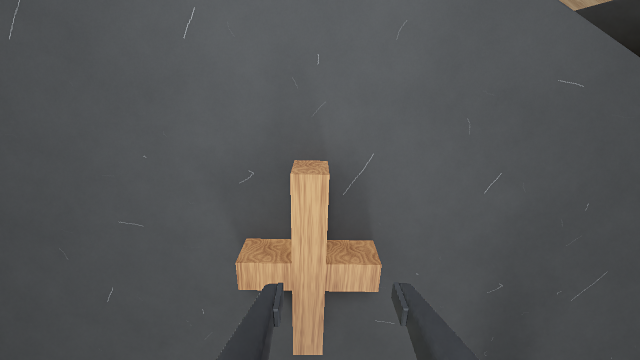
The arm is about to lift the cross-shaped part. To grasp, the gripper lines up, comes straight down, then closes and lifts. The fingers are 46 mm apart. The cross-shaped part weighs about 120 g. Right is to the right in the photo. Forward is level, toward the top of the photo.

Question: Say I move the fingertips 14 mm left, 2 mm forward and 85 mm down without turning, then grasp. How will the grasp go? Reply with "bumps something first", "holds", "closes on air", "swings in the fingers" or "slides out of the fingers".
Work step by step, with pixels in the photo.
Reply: Open fingertips: (278, 200) and (342, 200)
Their height above the table: 18 mm
Way in: clear.
The fingers overlap it by 14 mm from their tips.
Width at the pads: 24 mm
Once gripped, the pads press on it head-on.
Weight: about 120 g
Center of mass: (309, 264), 57 mm horizontally from the middle of where it's gripped
The pads can hold that.
Answer: holds
